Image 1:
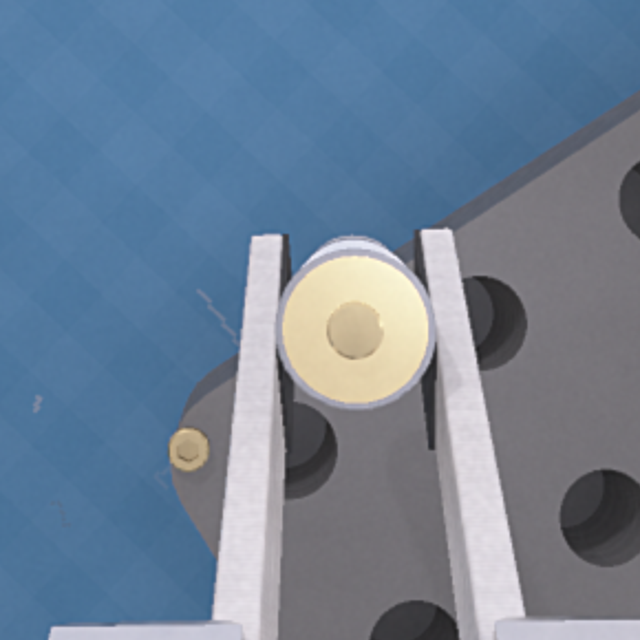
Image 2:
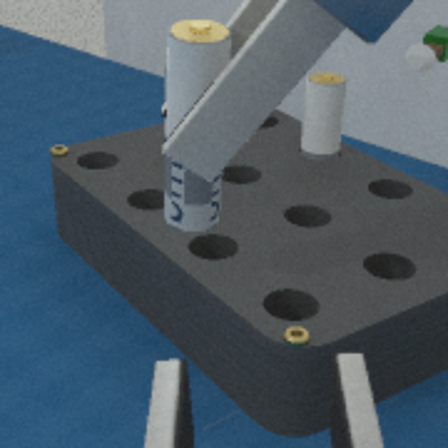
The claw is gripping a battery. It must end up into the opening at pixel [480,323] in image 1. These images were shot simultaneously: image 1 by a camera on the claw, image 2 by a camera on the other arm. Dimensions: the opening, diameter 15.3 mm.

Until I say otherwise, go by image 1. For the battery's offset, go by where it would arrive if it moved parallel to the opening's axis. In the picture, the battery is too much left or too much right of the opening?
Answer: Too much left
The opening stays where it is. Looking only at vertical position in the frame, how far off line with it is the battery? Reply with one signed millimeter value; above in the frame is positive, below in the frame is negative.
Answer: +6.9 mm
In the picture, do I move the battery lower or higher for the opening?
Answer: Move it lower in the picture.
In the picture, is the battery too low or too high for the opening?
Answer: It's too high in the picture.
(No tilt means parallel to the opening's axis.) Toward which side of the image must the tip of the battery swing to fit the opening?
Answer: Left
